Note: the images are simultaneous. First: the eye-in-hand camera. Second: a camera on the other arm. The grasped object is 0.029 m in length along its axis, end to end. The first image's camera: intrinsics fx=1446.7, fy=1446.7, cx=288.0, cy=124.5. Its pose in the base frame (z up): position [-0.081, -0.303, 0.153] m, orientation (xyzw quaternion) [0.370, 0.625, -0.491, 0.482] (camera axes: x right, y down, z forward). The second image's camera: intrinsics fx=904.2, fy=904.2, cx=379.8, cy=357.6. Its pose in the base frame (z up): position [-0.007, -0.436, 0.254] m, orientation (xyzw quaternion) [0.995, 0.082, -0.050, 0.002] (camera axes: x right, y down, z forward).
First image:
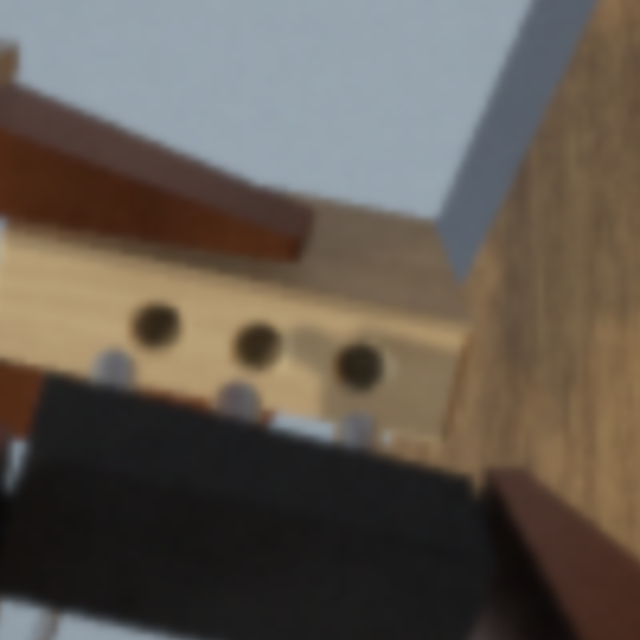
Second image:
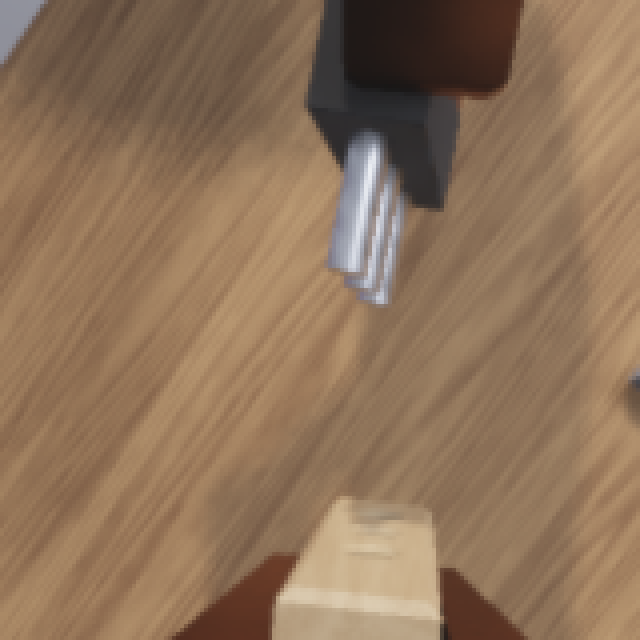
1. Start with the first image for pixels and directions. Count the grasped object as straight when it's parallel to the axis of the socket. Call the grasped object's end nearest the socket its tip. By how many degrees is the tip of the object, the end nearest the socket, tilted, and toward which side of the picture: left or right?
3° to the left
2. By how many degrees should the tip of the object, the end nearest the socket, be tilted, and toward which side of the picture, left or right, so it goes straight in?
3° to the right
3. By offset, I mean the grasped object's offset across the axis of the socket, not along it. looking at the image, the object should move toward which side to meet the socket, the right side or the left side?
the right side
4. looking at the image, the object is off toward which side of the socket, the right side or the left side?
the left side
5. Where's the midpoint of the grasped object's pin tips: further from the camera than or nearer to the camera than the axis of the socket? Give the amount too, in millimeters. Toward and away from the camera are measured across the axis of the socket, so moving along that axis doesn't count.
5.2 mm nearer
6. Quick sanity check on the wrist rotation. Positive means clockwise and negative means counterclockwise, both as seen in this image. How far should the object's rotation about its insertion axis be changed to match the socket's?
-5°
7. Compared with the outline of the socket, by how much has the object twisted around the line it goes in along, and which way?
Clockwise, 5°.
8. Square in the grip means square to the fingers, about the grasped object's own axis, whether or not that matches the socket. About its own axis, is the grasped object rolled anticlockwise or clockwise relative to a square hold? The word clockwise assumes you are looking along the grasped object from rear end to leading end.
Clockwise
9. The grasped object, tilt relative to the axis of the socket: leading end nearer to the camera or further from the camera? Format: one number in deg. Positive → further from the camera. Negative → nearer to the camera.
-5
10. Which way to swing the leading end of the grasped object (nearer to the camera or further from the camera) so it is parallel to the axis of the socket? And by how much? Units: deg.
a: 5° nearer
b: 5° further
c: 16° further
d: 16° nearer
b
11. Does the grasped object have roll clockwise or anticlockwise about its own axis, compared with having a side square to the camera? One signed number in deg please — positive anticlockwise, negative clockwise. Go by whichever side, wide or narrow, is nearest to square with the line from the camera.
-19
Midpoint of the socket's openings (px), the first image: (260, 348)
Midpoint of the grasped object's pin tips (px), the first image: (236, 403)
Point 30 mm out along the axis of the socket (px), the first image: (257, 456)
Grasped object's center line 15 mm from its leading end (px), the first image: (240, 485)
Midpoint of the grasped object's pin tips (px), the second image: (361, 290)
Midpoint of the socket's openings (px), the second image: (375, 530)
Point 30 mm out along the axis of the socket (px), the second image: (400, 294)
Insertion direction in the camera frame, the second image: [-0.11, 0.99, 0.00]
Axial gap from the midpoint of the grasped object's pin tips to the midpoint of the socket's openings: 29.8 mm
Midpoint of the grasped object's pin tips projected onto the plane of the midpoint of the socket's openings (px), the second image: (335, 530)
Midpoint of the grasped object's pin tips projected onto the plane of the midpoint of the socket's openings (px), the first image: (244, 305)
